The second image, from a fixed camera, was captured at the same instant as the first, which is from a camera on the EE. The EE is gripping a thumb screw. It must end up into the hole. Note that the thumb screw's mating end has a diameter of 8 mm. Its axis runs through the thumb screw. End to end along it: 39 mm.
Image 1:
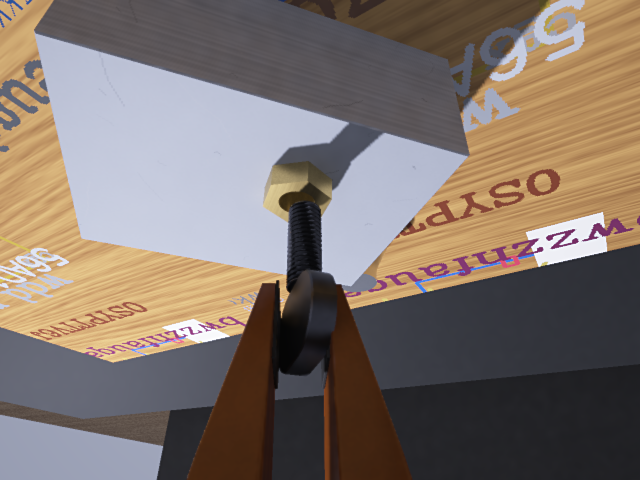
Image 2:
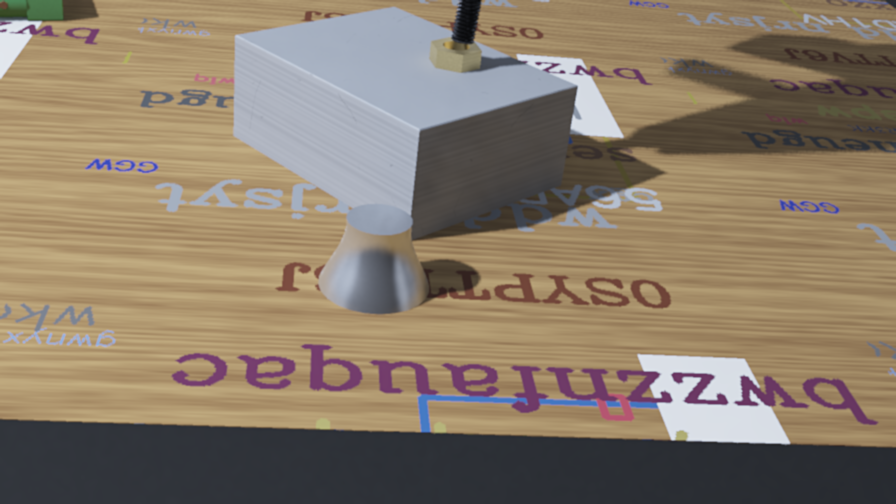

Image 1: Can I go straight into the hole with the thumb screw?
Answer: Not yet. Swing the thumb screw's tail end 5 deg away from the camera, pivoting on its leading end. Move the thumb screw 2 mm left. Then slide it straight in.

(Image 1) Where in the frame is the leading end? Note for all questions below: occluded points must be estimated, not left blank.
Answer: (304, 210)

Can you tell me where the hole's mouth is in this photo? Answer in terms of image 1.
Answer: (296, 203)

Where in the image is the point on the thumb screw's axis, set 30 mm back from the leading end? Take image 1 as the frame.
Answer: (304, 323)

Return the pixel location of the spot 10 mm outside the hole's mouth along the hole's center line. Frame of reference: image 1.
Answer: (294, 237)

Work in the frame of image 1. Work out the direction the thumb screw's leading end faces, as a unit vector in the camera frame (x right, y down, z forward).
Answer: [-0.02, -0.79, 0.62]

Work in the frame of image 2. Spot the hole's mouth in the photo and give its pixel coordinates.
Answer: (456, 45)

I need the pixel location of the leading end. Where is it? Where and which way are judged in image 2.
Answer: (462, 40)

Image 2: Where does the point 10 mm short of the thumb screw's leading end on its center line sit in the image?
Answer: (468, 10)

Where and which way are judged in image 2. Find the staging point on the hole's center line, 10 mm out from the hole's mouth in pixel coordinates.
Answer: (459, 16)

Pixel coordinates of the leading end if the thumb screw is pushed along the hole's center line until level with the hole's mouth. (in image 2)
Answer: (461, 47)

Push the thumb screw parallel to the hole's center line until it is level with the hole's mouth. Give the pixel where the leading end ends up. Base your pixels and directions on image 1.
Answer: (305, 203)
